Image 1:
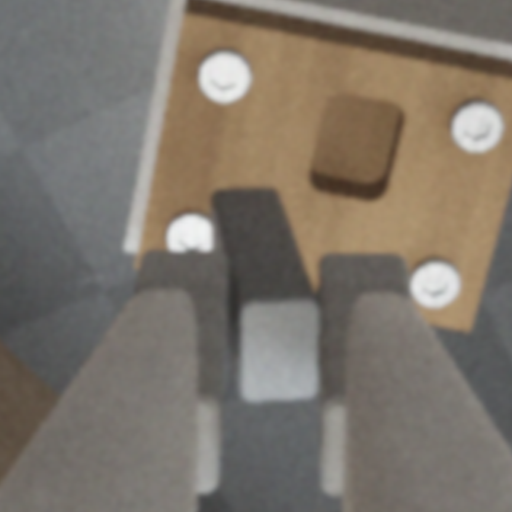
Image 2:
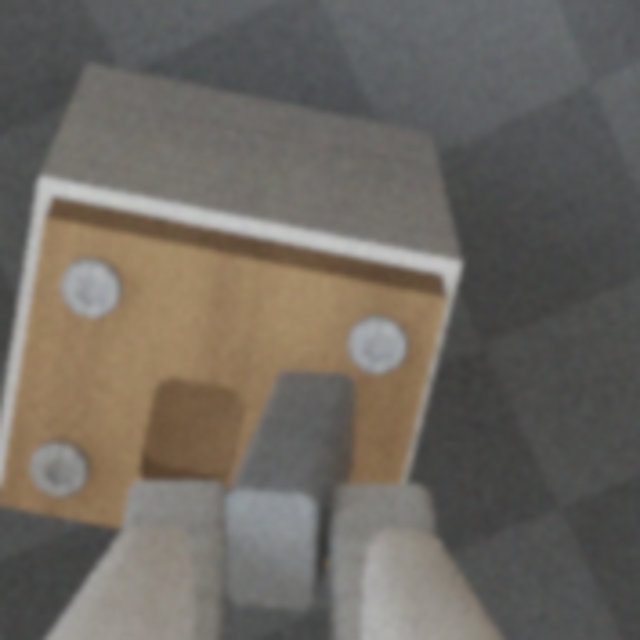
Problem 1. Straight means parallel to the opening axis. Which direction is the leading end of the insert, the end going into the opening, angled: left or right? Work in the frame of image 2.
right
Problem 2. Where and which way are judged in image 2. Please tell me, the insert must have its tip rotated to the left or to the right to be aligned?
To the left.
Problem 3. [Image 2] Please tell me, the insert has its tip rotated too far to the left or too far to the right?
Too far to the right.
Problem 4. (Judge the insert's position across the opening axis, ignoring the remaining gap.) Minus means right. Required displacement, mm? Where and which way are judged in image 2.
11.5 mm
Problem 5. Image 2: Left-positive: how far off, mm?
-11.5 mm
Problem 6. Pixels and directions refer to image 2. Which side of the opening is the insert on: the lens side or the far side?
the lens side
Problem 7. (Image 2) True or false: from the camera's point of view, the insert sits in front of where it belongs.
True
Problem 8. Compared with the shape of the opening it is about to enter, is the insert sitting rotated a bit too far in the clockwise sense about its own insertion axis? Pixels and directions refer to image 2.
No
